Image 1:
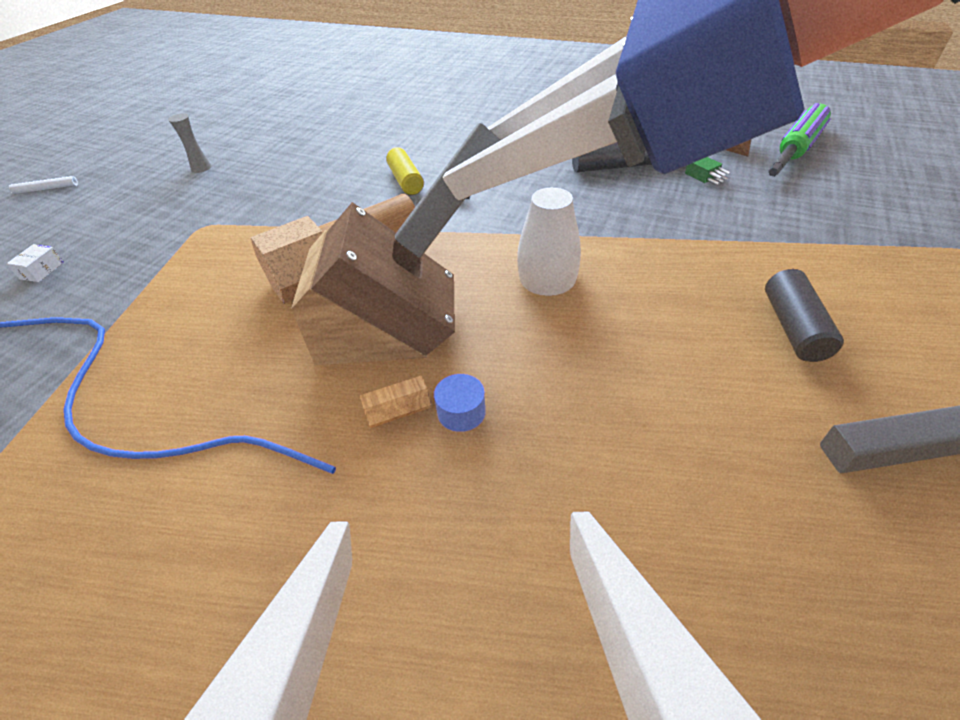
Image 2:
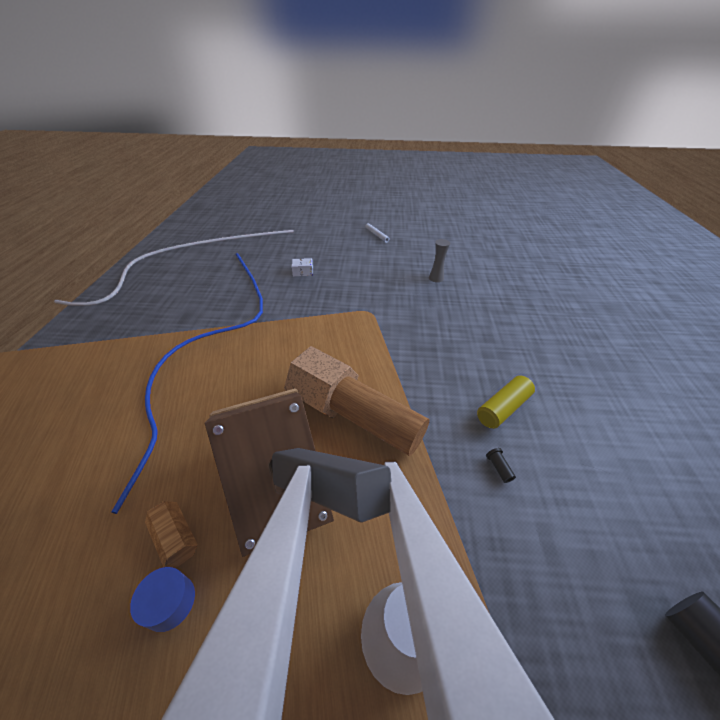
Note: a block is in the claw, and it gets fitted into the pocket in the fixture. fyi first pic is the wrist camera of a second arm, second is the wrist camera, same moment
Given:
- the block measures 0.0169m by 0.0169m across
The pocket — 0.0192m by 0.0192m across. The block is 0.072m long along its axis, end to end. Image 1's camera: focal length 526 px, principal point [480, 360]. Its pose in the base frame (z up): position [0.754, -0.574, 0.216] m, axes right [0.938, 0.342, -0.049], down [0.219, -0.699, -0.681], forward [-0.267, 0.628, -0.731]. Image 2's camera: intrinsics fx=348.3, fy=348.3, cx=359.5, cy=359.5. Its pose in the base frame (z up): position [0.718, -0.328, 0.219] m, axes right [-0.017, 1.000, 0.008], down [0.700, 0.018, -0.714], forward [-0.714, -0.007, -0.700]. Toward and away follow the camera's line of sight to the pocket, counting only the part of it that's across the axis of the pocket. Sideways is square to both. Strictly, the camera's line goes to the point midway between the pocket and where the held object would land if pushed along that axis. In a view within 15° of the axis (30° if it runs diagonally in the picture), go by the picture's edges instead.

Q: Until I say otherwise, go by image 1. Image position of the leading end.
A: [407, 246]
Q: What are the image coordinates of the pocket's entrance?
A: [407, 259]
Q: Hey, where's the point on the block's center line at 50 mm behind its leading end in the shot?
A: [464, 170]
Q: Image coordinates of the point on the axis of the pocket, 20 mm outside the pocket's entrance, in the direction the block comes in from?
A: [431, 236]
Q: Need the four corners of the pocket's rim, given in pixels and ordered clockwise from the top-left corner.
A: [395, 239], [421, 258], [420, 279], [392, 259]
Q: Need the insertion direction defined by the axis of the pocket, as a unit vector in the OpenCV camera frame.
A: [-0.69, 0.52, 0.51]
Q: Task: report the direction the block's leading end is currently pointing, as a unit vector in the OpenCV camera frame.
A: [-0.63, 0.75, 0.22]
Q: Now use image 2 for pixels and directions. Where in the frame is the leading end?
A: [287, 466]
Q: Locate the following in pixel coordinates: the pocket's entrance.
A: [289, 472]
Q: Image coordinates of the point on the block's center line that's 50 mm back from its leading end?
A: [340, 482]
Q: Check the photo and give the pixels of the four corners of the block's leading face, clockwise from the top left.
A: [272, 453], [300, 448], [302, 478], [273, 485]
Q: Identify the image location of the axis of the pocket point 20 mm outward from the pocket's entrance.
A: [293, 484]
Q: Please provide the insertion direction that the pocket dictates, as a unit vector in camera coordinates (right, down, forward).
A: [-0.27, 0.02, 0.96]
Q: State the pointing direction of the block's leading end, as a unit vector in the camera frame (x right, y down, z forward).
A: [-0.60, 0.11, 0.79]
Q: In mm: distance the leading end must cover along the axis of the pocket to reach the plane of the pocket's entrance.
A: 6.5 mm
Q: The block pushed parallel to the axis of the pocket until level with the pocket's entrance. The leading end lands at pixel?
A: [286, 462]
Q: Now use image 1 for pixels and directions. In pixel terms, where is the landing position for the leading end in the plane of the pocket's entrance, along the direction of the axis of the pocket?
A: [400, 254]
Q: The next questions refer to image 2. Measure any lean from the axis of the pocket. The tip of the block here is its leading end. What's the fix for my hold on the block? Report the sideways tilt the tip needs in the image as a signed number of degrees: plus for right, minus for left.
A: 21.8°
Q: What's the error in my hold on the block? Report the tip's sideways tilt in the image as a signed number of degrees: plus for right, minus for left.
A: -21.8°
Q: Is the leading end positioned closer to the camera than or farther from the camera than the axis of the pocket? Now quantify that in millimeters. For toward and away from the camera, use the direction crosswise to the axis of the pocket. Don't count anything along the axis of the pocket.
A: closer, 5.3 mm
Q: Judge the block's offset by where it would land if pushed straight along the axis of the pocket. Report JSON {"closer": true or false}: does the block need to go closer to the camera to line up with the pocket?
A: {"closer": false}
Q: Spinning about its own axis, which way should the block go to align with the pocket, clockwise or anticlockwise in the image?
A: It should go anticlockwise.
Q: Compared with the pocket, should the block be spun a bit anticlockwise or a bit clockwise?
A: anticlockwise
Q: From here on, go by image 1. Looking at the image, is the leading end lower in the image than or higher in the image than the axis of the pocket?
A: higher
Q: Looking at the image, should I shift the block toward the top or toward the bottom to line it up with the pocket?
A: Shift it toward the bottom of the image.
